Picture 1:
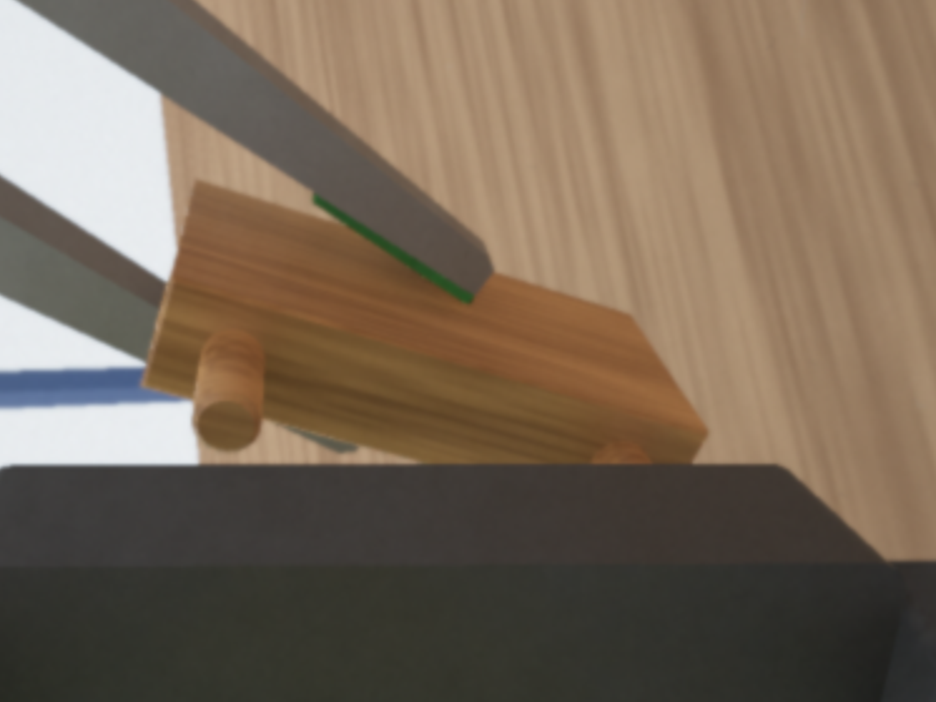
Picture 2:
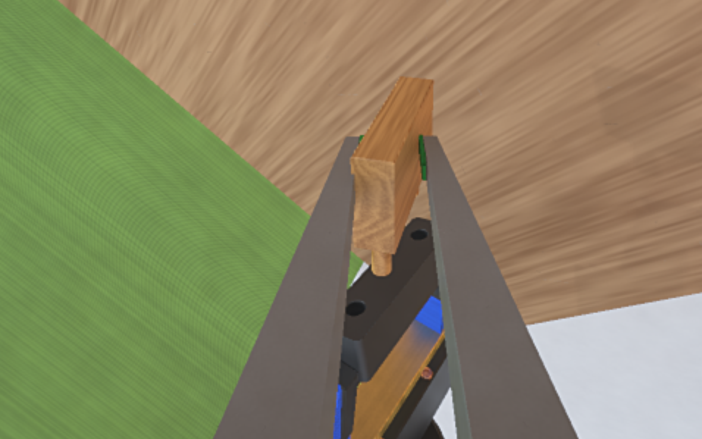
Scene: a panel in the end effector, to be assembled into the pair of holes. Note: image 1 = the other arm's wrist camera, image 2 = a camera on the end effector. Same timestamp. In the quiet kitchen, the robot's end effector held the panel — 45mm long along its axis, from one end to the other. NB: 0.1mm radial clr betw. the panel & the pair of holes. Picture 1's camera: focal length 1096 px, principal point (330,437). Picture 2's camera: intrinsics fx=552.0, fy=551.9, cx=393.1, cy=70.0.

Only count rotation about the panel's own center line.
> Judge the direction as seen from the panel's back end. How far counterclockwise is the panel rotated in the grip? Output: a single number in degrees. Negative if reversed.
-15
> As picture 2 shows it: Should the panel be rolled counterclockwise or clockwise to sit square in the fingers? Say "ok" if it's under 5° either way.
counterclockwise
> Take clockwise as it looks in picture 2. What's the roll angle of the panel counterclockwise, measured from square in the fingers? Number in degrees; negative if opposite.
-15
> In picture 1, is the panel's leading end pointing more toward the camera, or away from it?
toward
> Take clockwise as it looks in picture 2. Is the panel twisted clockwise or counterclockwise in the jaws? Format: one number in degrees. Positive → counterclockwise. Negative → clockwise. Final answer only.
-15
